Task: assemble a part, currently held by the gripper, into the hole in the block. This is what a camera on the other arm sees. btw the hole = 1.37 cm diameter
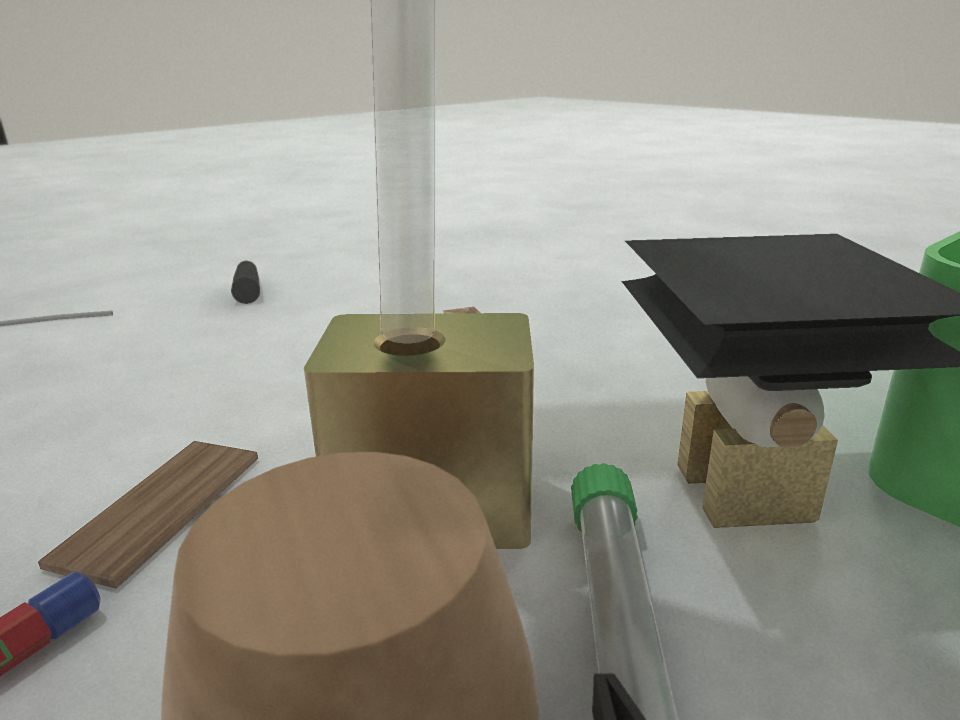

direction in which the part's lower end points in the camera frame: [-0.03, 0.91, 0.40]
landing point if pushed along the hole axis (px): (408, 349)
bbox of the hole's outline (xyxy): [379, 329, 439, 353]
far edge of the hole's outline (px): (409, 329)
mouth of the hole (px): (409, 340)
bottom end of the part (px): (407, 334)
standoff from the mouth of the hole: 3.8 mm
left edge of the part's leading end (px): (383, 334)
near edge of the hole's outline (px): (410, 353)
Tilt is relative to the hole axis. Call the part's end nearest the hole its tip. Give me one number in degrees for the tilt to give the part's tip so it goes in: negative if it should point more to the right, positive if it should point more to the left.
-3°
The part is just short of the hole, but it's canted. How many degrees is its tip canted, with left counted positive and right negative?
+3°
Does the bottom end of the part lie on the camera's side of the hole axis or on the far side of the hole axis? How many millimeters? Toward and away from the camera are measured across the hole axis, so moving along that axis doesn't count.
5.0 mm to the camera's side
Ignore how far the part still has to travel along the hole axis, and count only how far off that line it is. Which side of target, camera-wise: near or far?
Near.
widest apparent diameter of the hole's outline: 60 px
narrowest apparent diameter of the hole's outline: 24 px
